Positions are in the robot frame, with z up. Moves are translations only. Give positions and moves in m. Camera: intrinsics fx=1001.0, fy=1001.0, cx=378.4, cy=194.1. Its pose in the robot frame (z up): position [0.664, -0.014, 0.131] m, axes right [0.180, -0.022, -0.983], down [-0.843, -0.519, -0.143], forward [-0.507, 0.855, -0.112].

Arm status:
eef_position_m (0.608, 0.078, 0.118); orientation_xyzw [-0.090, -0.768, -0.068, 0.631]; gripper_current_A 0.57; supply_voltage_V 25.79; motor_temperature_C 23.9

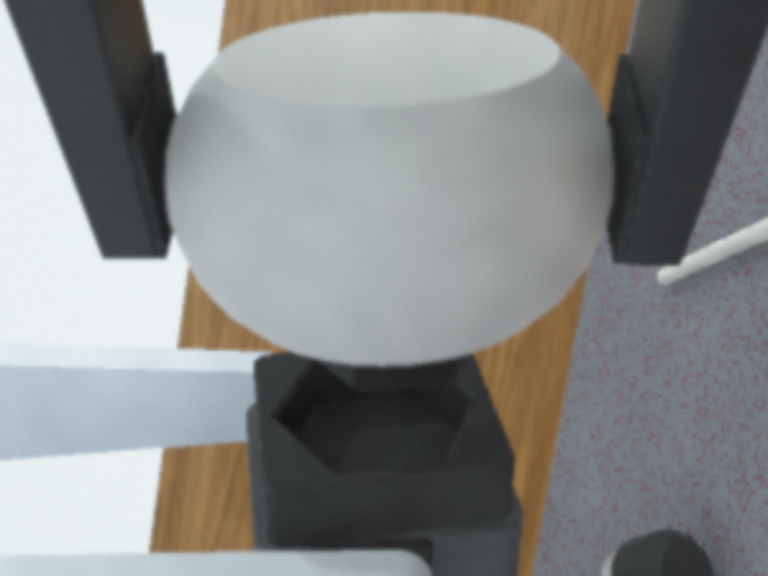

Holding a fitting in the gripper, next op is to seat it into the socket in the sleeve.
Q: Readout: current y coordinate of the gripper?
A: 0.078

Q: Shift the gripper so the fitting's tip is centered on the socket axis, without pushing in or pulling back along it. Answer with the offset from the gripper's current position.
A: (-0.001, 0.003, 0.002)

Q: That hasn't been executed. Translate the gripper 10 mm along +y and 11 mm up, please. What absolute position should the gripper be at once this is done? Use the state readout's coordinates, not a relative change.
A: (0.608, 0.088, 0.129)
